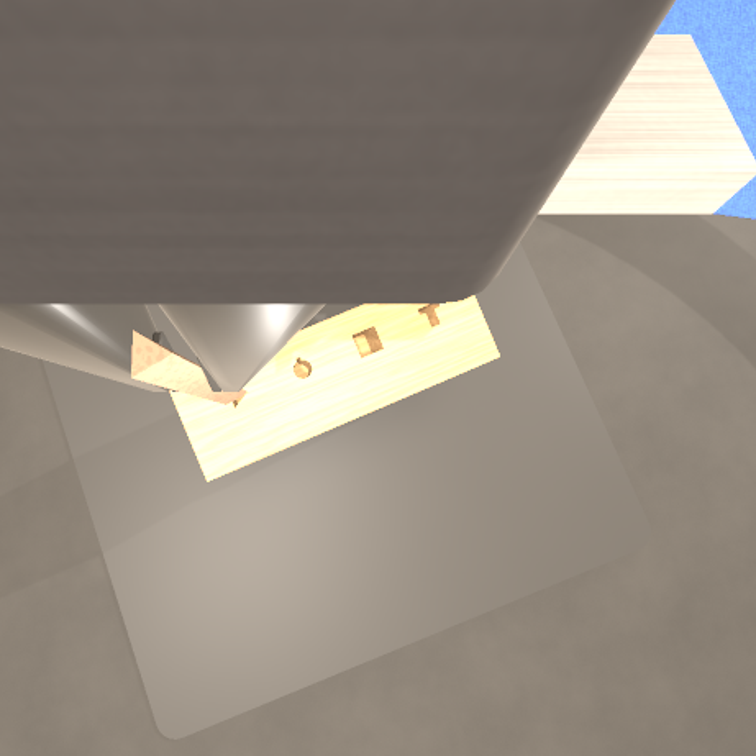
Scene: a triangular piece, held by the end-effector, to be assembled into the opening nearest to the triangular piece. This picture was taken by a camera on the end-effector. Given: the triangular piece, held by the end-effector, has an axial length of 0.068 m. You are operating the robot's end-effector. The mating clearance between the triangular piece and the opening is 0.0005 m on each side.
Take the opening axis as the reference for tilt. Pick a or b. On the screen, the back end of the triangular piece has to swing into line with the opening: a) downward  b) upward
a
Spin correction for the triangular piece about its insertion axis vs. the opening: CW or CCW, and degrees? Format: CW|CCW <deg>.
CCW 23
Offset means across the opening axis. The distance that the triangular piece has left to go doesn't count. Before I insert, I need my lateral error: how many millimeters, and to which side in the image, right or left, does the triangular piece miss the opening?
6.8 mm, right
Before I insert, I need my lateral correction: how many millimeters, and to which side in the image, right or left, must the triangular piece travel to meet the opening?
6.8 mm, left
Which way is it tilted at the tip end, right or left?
right
